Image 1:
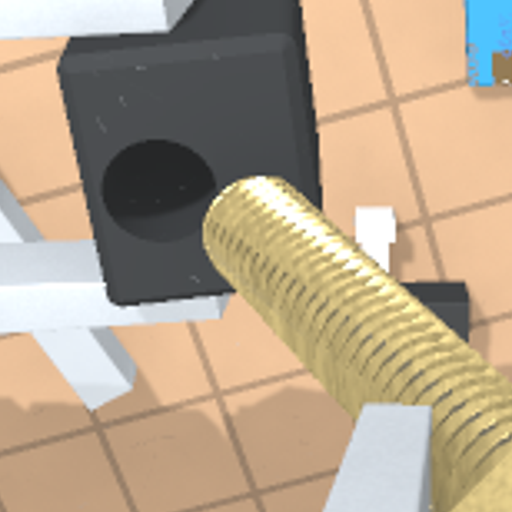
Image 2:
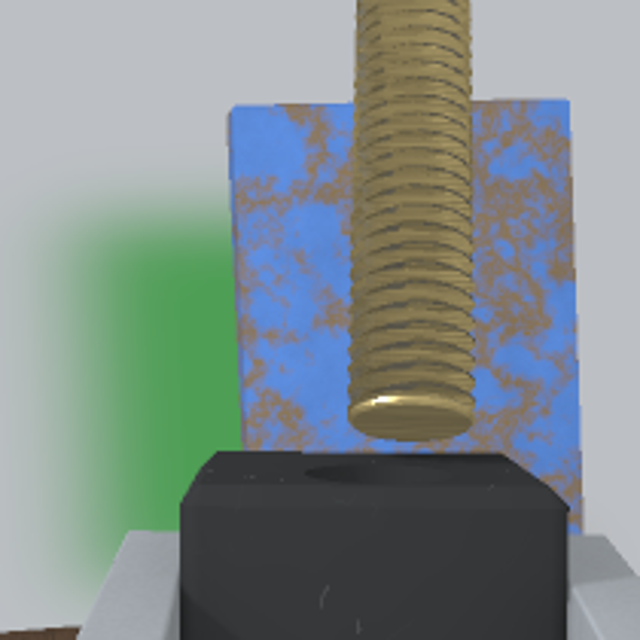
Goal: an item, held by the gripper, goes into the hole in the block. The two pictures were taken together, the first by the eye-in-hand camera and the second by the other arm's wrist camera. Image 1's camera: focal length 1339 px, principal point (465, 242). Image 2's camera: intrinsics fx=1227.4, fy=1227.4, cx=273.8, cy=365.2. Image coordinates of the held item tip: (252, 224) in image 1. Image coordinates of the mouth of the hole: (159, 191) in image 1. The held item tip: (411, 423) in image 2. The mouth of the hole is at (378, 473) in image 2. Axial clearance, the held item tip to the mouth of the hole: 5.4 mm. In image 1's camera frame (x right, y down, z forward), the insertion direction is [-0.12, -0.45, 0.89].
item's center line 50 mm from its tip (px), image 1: (380, 352)
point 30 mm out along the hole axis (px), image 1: (144, 269)
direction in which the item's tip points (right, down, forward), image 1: [-0.51, -0.39, 0.77]
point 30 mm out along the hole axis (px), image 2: (380, 255)
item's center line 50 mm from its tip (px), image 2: (412, 135)
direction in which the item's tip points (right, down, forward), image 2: [-0.04, 0.93, -0.35]
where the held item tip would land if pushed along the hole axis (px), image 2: (410, 459)
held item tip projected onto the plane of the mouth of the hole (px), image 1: (253, 211)

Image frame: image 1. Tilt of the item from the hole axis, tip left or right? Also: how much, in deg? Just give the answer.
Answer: left, 23°

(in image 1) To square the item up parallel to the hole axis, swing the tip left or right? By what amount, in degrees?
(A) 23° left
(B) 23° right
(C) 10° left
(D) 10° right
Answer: B

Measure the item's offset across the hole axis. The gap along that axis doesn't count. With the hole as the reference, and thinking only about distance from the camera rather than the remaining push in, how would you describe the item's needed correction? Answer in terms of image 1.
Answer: Closer to the camera
